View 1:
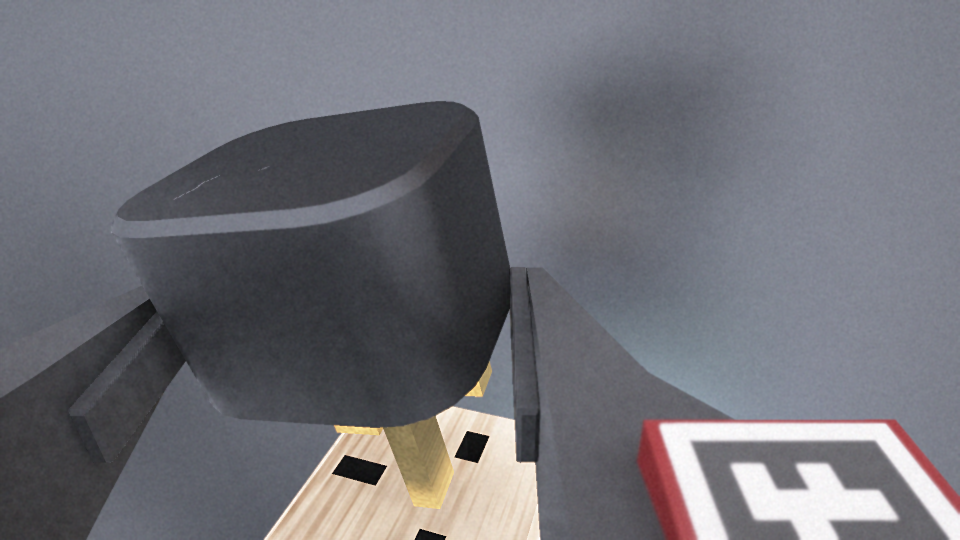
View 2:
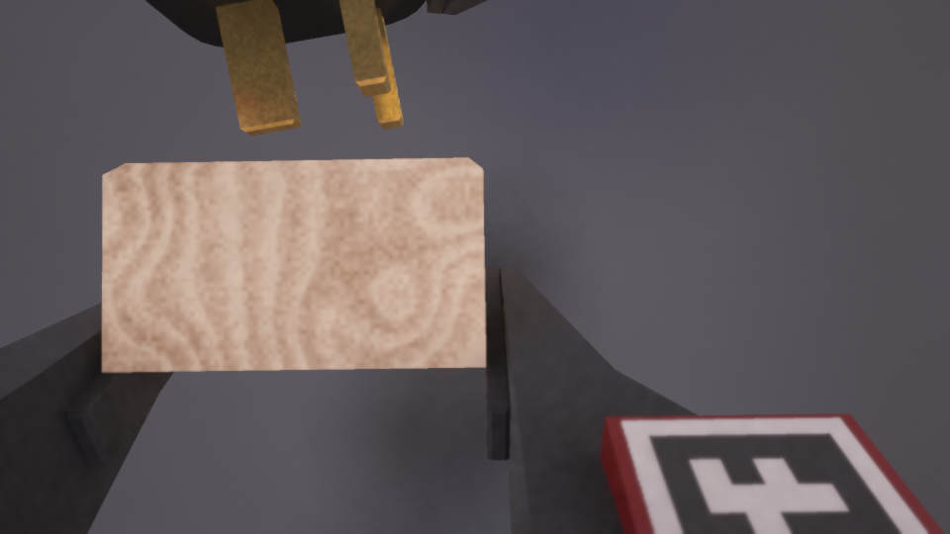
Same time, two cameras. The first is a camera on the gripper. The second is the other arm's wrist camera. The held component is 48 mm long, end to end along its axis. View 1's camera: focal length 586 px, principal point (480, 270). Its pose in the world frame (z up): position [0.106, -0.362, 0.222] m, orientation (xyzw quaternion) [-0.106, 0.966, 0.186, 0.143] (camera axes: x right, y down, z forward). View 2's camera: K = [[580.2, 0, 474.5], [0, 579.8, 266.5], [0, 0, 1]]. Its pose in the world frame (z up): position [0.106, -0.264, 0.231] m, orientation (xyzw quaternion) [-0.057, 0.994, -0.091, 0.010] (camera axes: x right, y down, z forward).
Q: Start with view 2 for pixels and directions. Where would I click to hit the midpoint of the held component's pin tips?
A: (321, 120)
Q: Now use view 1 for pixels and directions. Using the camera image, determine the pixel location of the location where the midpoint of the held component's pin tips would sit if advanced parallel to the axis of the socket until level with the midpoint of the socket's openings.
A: (409, 475)
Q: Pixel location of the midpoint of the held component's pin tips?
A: (404, 429)
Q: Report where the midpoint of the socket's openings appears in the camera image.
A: (398, 480)
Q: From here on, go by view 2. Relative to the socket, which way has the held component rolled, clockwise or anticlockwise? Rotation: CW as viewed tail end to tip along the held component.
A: Anticlockwise
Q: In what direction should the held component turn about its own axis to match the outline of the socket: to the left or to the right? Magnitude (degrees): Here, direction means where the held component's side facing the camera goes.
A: Left, 3°
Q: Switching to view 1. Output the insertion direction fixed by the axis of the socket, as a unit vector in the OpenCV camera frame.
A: [0.02, 0.87, 0.49]
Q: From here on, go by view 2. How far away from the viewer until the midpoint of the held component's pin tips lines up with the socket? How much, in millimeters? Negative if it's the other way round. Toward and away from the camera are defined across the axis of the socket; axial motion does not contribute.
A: -1.1
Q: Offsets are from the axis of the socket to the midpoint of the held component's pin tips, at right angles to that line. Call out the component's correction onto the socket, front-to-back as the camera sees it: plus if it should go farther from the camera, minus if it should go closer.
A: -1.1 mm
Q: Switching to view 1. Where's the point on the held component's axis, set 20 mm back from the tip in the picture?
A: (368, 332)
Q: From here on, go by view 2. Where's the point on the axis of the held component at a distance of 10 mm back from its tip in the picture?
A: (308, 54)
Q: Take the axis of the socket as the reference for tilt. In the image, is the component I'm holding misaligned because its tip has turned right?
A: Yes
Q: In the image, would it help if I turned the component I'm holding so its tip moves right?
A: No
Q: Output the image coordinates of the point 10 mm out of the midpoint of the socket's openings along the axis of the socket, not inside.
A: (310, 123)
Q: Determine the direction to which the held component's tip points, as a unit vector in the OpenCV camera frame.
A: [0.19, 0.98, 0.04]
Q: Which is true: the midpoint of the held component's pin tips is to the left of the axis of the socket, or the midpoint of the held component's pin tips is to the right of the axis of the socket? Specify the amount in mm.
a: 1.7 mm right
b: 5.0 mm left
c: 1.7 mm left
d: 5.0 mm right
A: a
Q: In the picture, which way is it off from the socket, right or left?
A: right
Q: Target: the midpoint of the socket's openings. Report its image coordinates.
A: (310, 190)
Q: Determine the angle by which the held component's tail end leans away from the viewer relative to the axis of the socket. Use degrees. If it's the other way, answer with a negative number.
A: -1
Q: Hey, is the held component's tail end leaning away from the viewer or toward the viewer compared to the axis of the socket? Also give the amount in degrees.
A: Toward, 1°
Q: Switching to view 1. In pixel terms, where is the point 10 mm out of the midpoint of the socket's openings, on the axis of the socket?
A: (393, 437)
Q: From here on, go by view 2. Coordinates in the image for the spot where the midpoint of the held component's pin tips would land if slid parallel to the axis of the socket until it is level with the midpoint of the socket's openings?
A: (322, 192)
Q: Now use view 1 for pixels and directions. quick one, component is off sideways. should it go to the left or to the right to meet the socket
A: to the left
